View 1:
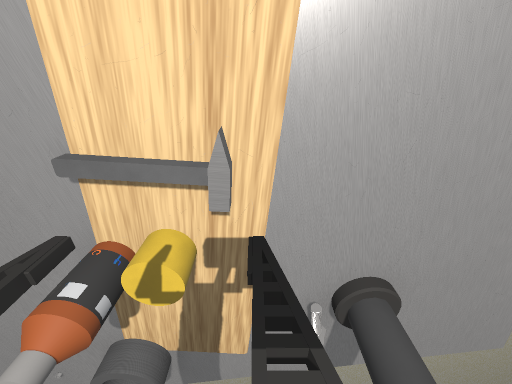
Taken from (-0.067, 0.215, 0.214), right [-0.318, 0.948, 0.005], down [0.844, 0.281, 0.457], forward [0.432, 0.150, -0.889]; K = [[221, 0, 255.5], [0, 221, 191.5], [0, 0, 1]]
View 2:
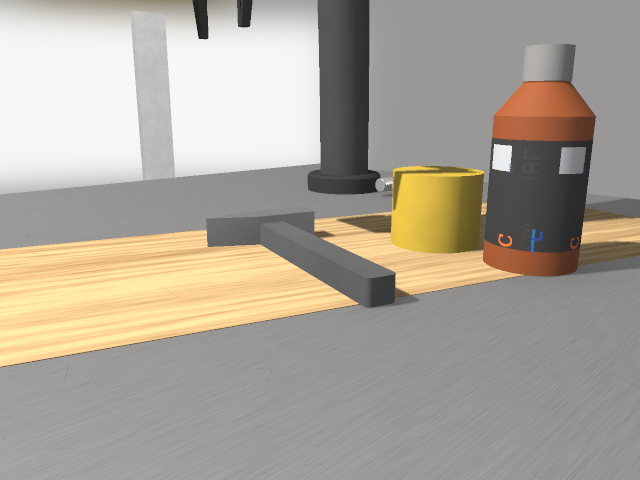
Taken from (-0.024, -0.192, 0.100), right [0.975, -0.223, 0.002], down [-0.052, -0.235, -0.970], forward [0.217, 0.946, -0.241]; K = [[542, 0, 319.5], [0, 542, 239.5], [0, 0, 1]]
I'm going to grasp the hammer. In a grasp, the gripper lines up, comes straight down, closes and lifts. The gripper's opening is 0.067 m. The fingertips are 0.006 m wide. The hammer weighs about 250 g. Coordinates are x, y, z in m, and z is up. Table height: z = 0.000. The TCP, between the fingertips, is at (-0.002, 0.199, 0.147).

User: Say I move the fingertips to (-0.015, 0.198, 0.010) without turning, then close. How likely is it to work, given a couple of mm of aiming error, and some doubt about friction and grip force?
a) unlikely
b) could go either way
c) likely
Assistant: b

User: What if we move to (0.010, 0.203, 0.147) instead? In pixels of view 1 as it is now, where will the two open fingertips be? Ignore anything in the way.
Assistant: (85, 265) and (249, 266)
